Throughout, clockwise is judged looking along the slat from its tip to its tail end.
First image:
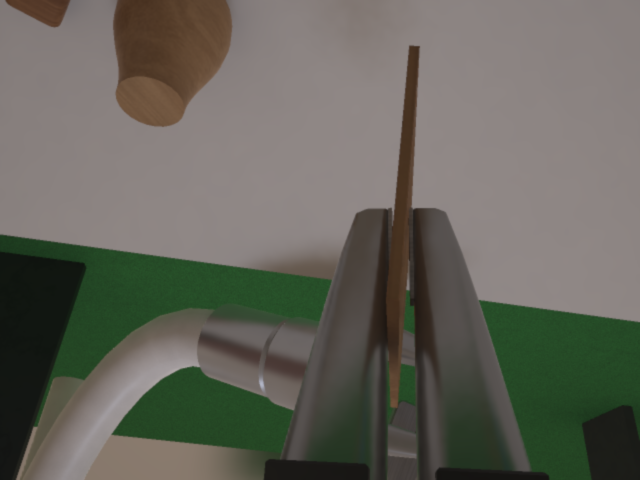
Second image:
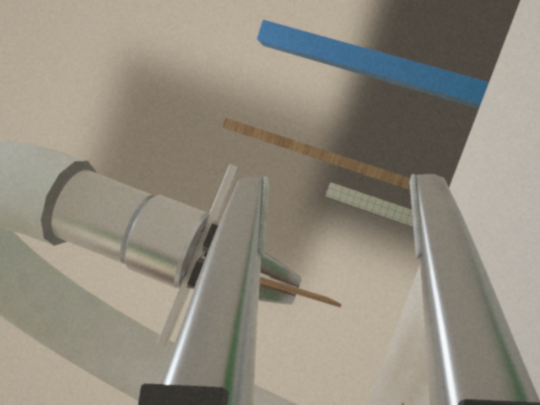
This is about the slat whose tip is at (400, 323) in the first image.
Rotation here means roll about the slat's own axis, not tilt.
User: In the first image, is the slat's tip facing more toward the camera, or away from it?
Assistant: Away
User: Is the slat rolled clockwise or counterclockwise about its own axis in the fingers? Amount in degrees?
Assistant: Counterclockwise, 5°
